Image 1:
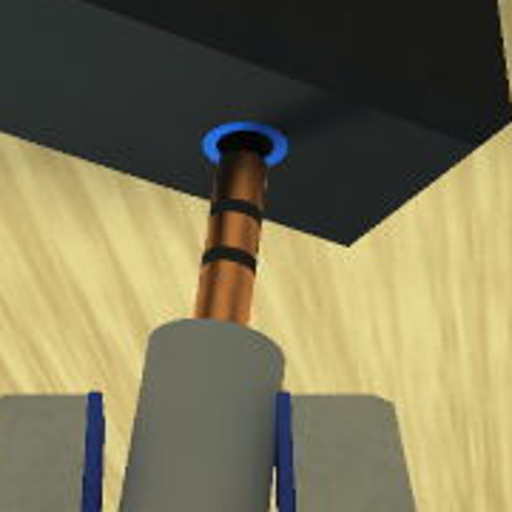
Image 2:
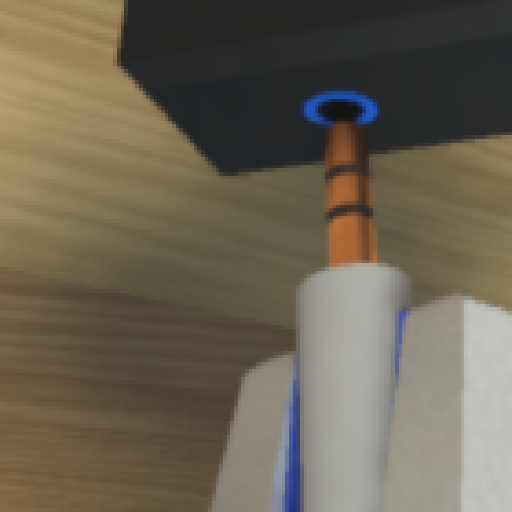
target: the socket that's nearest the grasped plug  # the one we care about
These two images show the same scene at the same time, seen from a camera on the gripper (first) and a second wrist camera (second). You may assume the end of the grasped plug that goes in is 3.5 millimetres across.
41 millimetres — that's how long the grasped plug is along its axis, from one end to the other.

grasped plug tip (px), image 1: (244, 159)
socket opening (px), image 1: (245, 145)
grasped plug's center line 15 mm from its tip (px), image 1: (214, 368)
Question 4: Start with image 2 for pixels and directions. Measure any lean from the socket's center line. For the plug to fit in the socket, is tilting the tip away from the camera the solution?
No
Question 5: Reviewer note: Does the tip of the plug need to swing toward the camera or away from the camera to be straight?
The tip needs to swing 4° toward the camera.
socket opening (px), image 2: (340, 110)
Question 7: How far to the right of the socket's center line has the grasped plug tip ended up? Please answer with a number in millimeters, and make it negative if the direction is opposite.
0.5
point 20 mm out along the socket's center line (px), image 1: (241, 434)
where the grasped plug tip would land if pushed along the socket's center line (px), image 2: (346, 112)
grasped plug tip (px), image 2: (345, 127)
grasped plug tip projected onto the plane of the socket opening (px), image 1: (244, 141)
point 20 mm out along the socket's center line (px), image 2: (329, 357)
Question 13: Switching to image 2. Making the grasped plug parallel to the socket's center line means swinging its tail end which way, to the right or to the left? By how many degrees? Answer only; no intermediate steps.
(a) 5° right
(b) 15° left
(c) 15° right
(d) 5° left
d
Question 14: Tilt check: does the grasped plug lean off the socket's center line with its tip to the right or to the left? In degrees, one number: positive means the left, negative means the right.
5
